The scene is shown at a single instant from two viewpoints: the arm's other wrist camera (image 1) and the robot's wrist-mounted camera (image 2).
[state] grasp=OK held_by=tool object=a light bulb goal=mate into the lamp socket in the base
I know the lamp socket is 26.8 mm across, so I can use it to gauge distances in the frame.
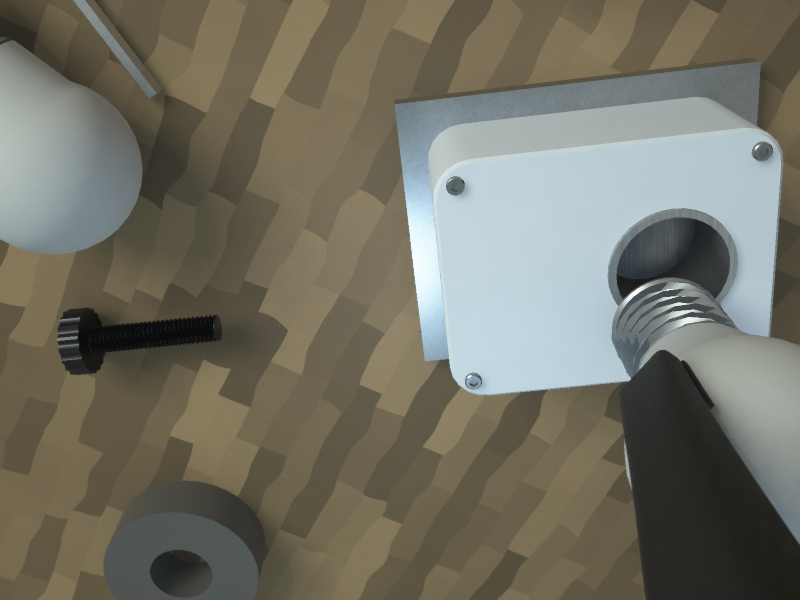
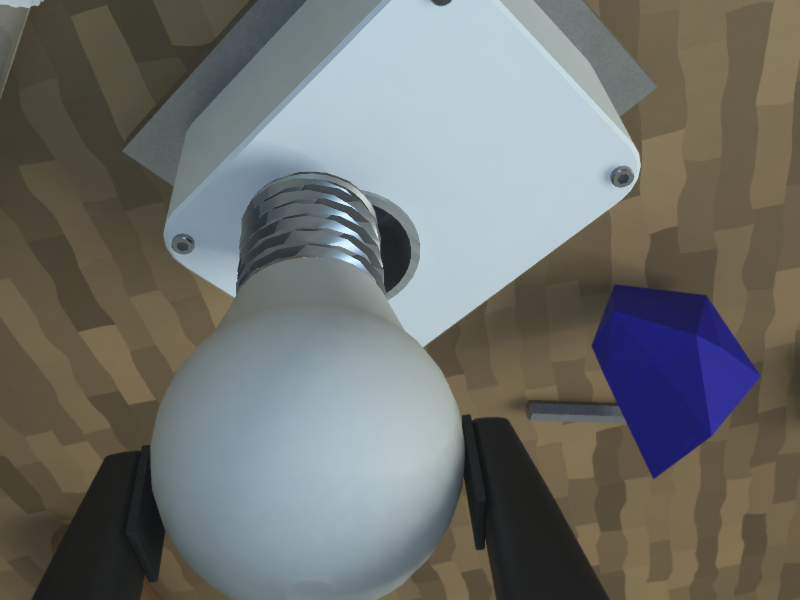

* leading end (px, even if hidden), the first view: [663, 323]
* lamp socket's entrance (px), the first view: [673, 270]
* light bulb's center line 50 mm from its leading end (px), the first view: [740, 442]
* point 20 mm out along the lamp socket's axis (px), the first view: [700, 306]
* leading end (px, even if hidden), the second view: [311, 225]
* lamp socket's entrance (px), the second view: [344, 255]
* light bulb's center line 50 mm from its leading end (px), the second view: [310, 431]
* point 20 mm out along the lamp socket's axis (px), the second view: [347, 323]
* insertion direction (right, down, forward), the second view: [-0.07, -0.66, 0.75]
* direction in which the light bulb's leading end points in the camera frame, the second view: [-0.08, -0.66, 0.75]
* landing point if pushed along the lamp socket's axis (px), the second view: [311, 213]
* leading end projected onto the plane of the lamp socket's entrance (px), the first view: [658, 316]
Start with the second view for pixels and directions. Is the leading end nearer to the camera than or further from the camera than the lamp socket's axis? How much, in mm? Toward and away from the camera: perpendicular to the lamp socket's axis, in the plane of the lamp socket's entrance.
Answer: nearer, 10.4 mm
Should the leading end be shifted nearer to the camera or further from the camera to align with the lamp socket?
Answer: further
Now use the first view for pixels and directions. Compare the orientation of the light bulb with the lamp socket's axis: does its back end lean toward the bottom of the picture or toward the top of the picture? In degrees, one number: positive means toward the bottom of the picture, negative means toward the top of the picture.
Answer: 0
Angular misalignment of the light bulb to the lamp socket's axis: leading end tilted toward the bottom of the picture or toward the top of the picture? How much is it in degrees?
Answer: 0 degrees
